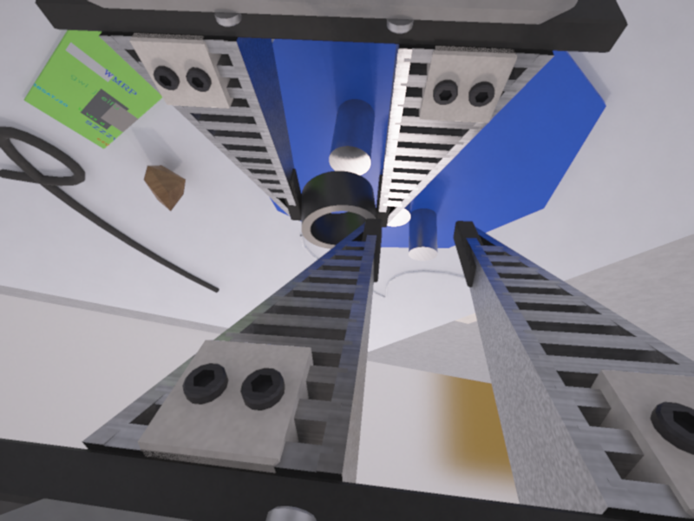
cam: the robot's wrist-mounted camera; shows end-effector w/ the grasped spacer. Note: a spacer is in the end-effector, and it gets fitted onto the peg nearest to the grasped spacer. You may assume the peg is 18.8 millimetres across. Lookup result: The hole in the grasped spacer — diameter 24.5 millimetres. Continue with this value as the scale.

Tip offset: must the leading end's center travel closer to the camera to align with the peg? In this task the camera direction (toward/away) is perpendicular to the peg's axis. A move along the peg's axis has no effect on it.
Yes
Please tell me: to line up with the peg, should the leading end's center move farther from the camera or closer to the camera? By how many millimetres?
4.0 mm closer
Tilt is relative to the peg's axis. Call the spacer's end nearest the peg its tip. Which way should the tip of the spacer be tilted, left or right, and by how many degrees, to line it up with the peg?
Right, 10 degrees
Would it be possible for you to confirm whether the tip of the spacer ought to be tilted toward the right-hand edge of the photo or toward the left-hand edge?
It ought to be tilted toward the right-hand edge.
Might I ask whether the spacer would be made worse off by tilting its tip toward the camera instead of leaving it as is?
No
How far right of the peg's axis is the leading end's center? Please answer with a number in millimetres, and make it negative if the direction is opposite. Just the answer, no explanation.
-3.1
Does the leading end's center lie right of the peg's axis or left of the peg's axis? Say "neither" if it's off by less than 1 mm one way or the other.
Left
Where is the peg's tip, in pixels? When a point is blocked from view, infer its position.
[349, 161]
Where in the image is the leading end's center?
[337, 196]
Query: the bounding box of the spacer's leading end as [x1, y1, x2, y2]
[301, 170, 373, 217]
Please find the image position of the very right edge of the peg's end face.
[370, 165]
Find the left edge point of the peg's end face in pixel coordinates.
[329, 158]
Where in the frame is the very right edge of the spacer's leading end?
[372, 196]
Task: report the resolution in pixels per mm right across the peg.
2.2
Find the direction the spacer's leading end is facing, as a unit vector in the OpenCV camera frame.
[-0.07, -0.87, 0.49]
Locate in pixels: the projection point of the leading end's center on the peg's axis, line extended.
[345, 191]
